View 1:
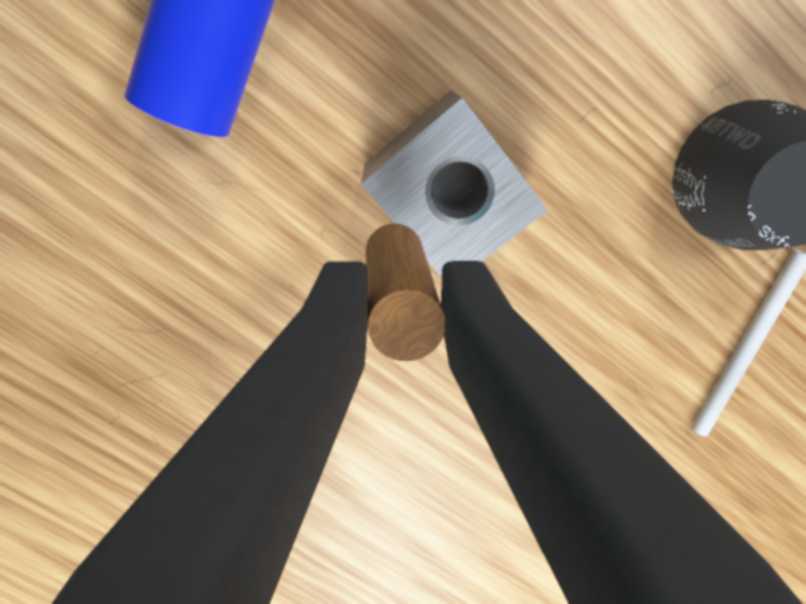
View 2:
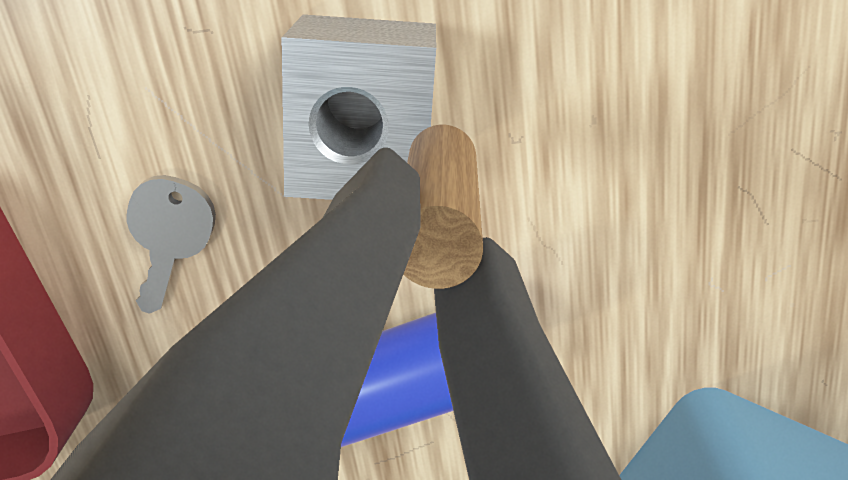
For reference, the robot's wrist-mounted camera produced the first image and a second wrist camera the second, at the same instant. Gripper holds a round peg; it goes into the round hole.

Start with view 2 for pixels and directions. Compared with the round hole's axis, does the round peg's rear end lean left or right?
left
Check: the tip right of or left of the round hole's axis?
right
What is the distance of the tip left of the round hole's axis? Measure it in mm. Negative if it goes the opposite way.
-21.9
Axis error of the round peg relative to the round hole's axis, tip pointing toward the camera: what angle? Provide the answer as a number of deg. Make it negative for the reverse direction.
-1
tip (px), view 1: [394, 251]
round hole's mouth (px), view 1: [460, 191]
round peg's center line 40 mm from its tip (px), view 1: [404, 310]
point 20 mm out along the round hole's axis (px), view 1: [468, 209]
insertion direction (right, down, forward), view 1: [-0.02, -0.37, 0.93]
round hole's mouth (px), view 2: [348, 126]
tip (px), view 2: [442, 157]
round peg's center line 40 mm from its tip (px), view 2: [438, 229]
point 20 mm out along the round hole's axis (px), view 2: [339, 155]
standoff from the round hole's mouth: 12.5 mm
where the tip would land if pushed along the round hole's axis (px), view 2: [441, 139]
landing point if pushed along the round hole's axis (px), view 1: [393, 237]
